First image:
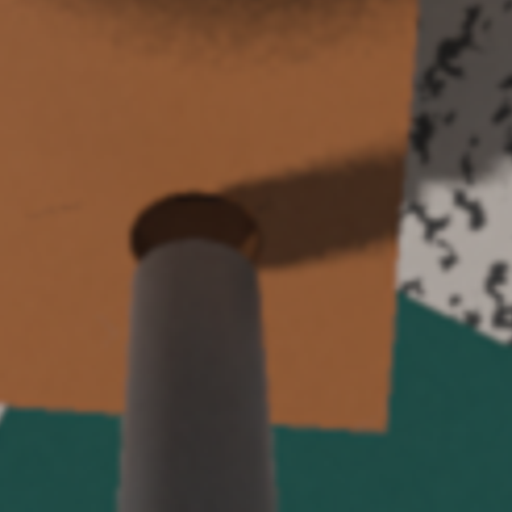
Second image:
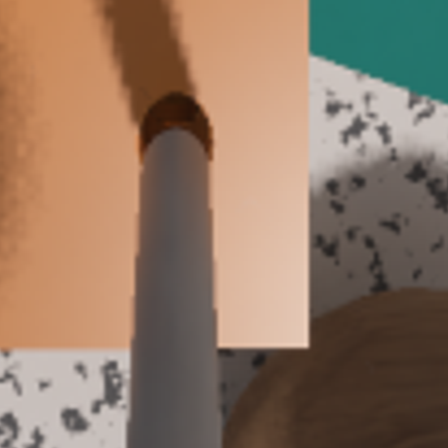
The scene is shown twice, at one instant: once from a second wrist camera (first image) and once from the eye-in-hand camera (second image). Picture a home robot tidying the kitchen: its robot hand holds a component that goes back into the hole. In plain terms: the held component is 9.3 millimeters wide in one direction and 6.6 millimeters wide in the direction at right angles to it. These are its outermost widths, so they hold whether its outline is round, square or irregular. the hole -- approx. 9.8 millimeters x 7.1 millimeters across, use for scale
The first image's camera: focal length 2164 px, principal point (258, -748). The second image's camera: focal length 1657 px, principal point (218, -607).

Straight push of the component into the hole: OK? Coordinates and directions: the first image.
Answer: Yes. It's lined up and straight, so push it straight in.
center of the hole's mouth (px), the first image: (196, 241)
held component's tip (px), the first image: (196, 286)
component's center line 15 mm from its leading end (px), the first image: (197, 392)
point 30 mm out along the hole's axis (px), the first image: (194, 455)
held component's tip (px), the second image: (175, 179)
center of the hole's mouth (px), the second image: (175, 144)
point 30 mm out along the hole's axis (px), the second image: (175, 307)
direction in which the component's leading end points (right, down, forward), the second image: [-0.02, 0.03, 1.00]
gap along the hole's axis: 7.6 mm
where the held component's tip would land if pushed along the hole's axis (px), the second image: (175, 143)
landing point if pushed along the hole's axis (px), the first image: (196, 240)
